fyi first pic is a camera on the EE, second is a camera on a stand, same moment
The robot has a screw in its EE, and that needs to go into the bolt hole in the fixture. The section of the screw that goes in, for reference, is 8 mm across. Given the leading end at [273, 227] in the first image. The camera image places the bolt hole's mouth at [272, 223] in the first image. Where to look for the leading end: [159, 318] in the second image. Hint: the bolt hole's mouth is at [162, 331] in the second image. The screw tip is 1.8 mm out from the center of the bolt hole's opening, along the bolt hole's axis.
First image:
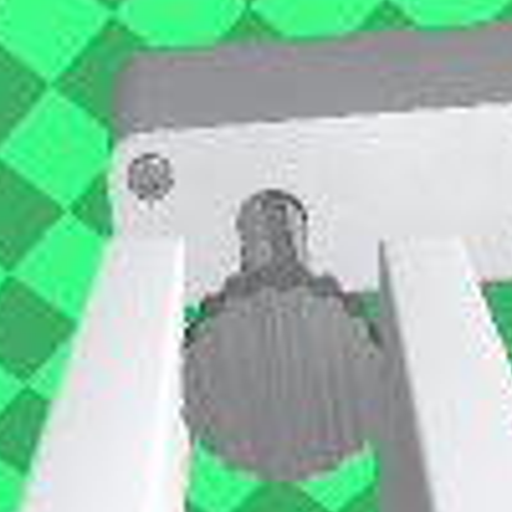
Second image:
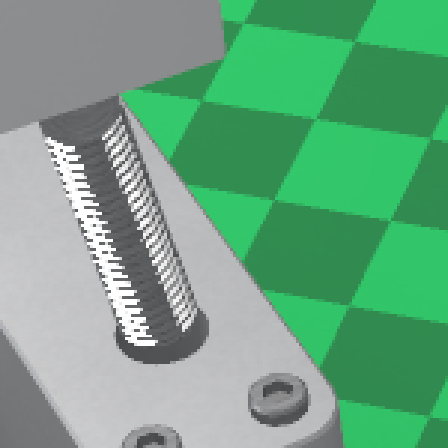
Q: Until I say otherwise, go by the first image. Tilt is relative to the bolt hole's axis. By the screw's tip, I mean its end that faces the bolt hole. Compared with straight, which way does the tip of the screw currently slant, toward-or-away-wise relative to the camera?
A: Away from the camera
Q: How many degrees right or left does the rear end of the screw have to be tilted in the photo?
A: 2° right.
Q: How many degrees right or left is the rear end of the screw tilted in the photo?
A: 2° left.
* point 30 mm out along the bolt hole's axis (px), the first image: [290, 330]
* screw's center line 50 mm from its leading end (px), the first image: [281, 360]
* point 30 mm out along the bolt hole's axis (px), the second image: [123, 94]
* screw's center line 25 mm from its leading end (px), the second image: [93, 146]
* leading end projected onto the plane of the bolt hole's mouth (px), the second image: [161, 331]
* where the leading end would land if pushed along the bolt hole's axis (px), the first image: [272, 222]
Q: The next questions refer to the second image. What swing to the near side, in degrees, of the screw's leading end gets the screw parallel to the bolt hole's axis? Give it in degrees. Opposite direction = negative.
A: 5
